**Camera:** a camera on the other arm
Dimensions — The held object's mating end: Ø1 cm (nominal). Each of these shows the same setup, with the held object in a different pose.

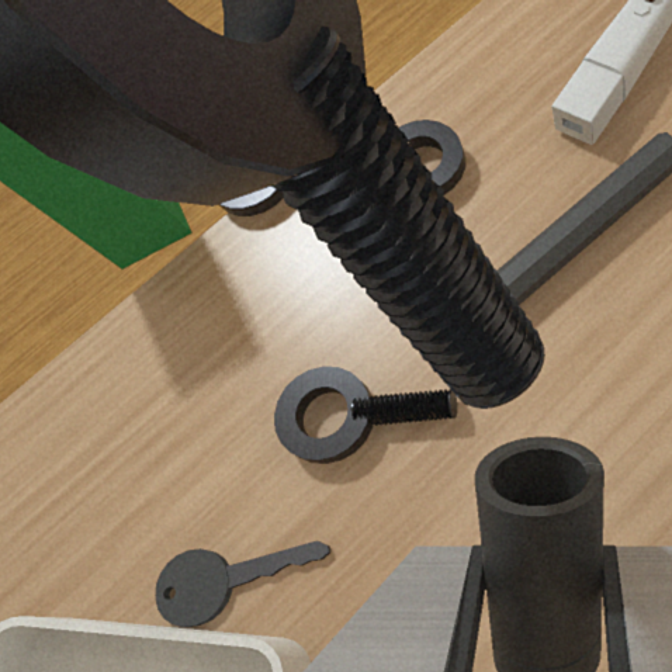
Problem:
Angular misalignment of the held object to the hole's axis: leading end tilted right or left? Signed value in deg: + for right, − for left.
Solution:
24
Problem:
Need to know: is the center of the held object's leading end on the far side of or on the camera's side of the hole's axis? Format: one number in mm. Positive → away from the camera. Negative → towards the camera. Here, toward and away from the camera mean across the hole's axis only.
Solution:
-0.9
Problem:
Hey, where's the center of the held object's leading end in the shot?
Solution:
(500, 369)
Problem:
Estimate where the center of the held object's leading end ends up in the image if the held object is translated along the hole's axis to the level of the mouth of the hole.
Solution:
(509, 480)

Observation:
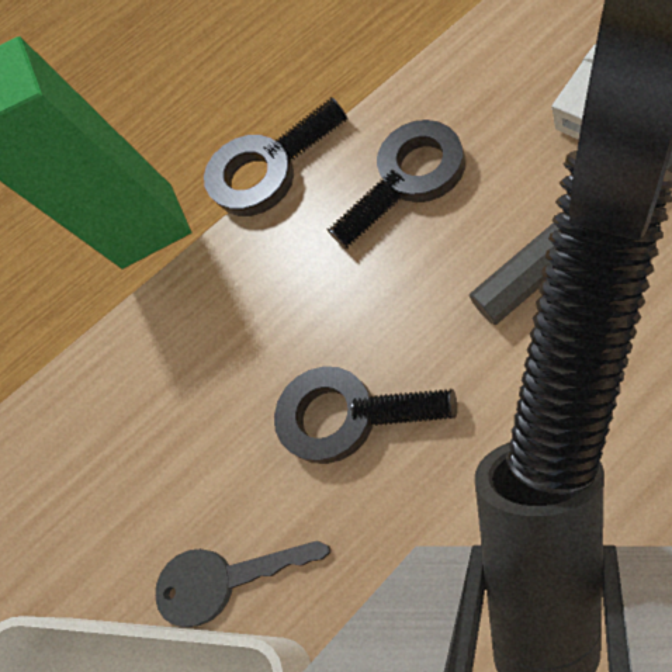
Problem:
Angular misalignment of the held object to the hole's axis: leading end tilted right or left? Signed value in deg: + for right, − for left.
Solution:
-12
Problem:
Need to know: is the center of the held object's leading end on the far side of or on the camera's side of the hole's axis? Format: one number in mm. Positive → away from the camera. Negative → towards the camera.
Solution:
-0.5
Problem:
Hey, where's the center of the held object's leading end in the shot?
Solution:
(551, 467)
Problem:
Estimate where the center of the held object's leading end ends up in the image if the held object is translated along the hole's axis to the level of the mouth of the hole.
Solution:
(551, 475)

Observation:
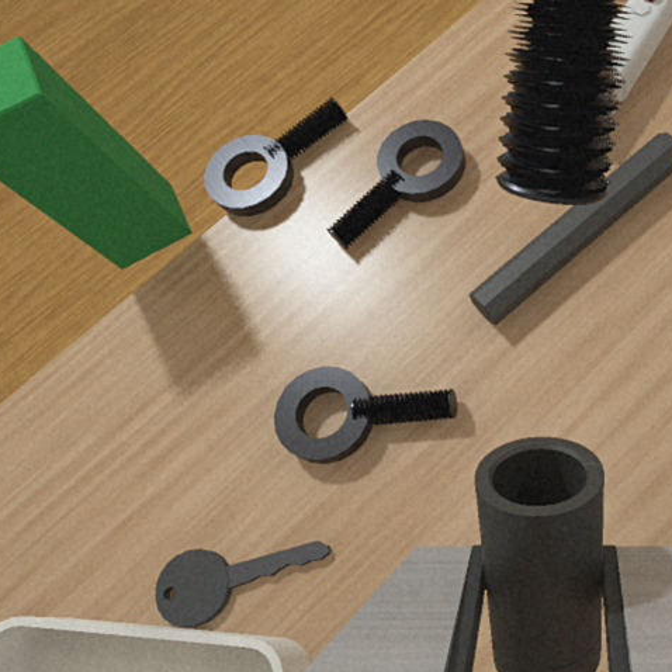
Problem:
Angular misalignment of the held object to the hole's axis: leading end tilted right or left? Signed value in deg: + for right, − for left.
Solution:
-8
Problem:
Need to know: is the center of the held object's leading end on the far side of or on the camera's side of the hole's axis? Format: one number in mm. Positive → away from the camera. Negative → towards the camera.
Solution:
1.0
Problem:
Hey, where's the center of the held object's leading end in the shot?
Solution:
(551, 190)
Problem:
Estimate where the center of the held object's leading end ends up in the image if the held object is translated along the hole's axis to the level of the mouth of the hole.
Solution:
(558, 466)
